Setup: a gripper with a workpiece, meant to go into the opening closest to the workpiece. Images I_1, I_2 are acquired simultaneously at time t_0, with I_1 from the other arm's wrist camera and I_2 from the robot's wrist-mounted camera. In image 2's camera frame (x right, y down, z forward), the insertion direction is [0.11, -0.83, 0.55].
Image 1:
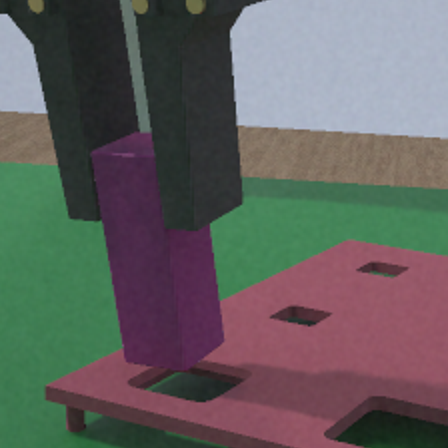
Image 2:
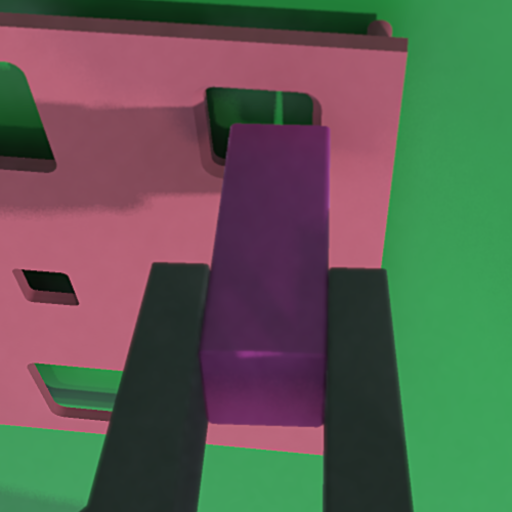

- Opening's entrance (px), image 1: [190, 378]
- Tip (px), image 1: [175, 352]
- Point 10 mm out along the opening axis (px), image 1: [191, 344]
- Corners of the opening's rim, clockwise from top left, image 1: [130, 383], [179, 357], [248, 373], [203, 400]
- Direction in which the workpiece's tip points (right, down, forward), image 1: [0.06, 0.93, 0.36]
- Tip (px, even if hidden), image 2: [280, 163]
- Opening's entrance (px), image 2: [258, 137]
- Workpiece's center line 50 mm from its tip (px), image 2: [267, 345]
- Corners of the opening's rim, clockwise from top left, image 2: [200, 92], [312, 100], [311, 179], [211, 171]
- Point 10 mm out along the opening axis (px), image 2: [252, 171]
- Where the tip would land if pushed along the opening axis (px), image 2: [284, 142]
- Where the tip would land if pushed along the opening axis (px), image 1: [175, 373]
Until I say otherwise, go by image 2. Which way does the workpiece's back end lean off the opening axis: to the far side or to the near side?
Near side
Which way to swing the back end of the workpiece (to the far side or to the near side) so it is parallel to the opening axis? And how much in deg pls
Far side, 8 degrees
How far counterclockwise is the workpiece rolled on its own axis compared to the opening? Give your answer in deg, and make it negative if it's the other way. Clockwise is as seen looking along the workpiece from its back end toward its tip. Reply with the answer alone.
0
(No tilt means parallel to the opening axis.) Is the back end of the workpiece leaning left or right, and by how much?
Right, 3°
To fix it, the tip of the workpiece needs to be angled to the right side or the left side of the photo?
It needs to be angled to the right side.
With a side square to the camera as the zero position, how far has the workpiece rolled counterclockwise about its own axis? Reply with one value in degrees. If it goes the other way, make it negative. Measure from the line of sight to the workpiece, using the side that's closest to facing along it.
4
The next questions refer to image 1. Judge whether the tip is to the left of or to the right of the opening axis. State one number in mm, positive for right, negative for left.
-4.1
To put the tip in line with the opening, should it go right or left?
Right
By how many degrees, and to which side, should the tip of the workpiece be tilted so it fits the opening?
8° to the left
